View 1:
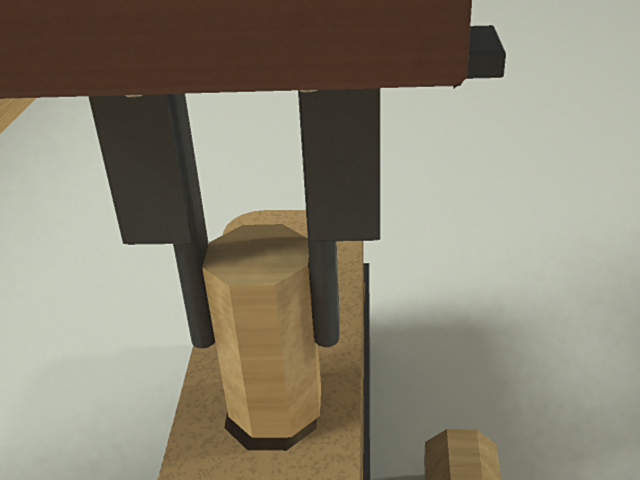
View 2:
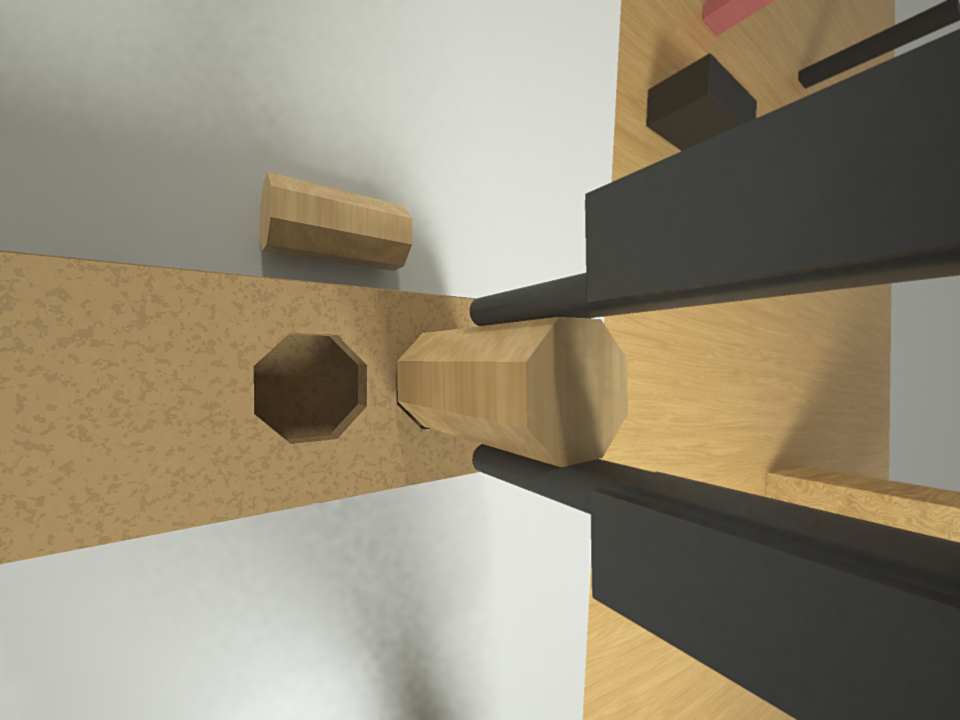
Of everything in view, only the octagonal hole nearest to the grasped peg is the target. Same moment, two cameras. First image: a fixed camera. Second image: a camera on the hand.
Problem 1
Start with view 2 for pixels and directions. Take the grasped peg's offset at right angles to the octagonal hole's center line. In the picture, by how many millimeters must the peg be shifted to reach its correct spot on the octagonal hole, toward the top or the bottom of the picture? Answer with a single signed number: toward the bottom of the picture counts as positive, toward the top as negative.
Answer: +1 mm
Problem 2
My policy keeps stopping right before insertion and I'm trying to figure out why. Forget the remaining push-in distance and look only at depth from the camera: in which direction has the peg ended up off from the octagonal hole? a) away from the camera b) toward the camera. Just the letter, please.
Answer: b
